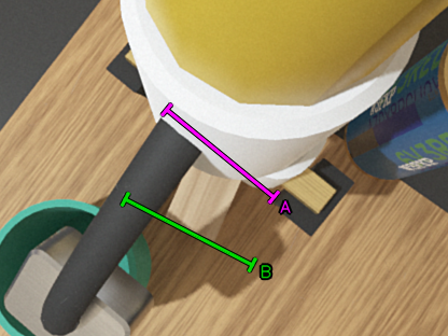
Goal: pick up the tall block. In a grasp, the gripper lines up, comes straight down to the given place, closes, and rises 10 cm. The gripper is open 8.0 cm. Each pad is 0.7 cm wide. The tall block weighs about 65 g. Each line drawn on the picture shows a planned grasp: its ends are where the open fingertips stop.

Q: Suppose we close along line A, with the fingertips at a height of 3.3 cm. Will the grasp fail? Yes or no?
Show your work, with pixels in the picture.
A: Open fingertips: (166, 109) and (273, 197)
Way in: clear.
The fingers overlap it by 3.1 cm from their tips.
Width at the pads: 3.2 cm
Once gripped, the pads press on it about 5° from head-on.
Weight: about 65 g
Center of mass: (211, 182), 1.7 cm horizontally from the middle of where it's gripped
The pads can hold that.
Answer: No
